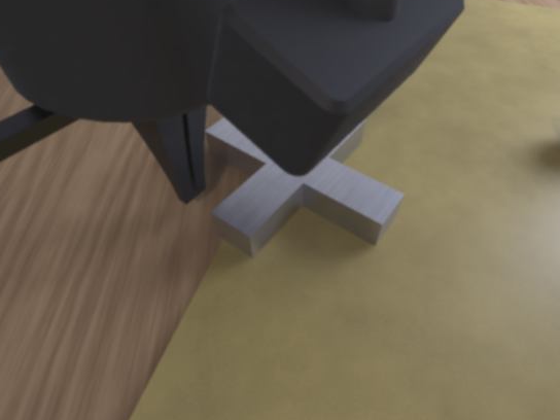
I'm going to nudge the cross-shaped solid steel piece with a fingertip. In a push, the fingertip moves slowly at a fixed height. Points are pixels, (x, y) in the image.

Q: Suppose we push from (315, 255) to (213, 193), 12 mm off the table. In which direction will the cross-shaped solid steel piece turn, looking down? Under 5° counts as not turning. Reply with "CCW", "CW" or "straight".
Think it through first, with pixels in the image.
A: In the image, it goes mostly left.
The center of mass is at (297, 172).
The push's line passes below the center of mass.
Pushing left, below the center of mass, turns it clockwise.
Answer: CW
